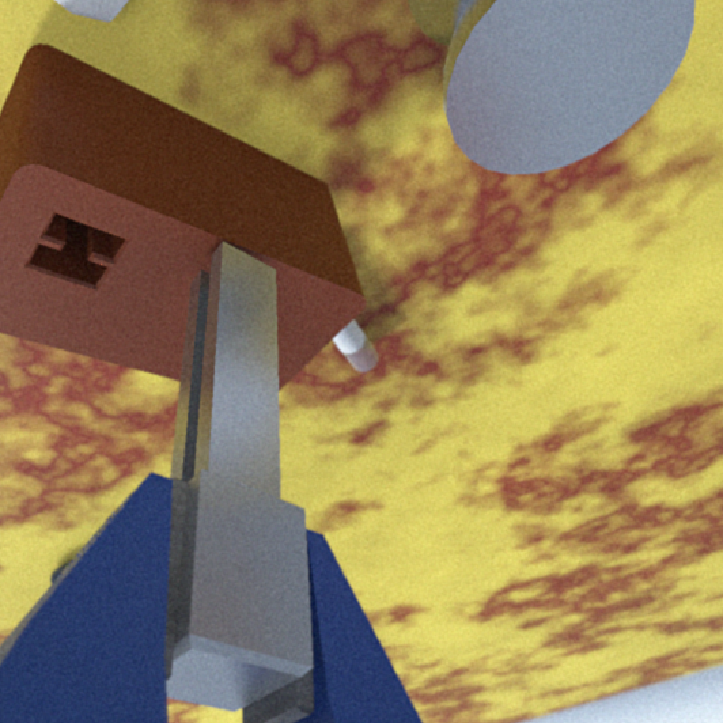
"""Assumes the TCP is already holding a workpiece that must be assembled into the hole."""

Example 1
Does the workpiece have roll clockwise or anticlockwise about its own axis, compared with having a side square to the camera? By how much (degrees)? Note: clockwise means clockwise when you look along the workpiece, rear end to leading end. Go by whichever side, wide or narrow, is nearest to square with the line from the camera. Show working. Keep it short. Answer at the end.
Across its leading end, its midline runs from (206, 262) to (258, 289)
Square to the camera, that would run from (202, 274) to (263, 277)
So it's rolled about 30° clockwise
Answer: 30° clockwise
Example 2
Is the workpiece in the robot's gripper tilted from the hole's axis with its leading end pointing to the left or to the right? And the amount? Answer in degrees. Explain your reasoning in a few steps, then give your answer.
Leading end at (233, 276)
50 mm back along its center line: (223, 494)
If it were straight, that would be at (274, 509)
The difference has a component of 51.8 px to the left
At about 6.74 px/mm, that's 51.8 / 6.74 = 7.7 mm
Its rear end leans asin(7.7 / 50) = 9° that way, so its leading end points to the right
Answer: 9° right
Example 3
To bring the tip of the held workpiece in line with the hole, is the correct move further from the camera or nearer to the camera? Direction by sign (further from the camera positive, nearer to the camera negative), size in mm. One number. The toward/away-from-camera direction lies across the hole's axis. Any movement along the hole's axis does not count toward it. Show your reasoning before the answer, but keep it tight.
Leading end at (233, 276), hole at (76, 253)
Gap along the axis ≈ 3.8 mm
Pushed straight in, it lands at (230, 262)
Its miss has a component of 18.8 px further from the camera
Scale that way ≈ 3.88 px/mm
Offset = 18.8 / 3.88 = 4.8 mm
Answer: -4.8
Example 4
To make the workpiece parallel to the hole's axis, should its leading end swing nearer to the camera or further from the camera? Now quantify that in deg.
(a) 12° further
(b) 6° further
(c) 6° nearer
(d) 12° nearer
c
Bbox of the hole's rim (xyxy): [31, 215, 122, 287]
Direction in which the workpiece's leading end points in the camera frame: [0.00, -0.72, 0.69]
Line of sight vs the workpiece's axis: 39°
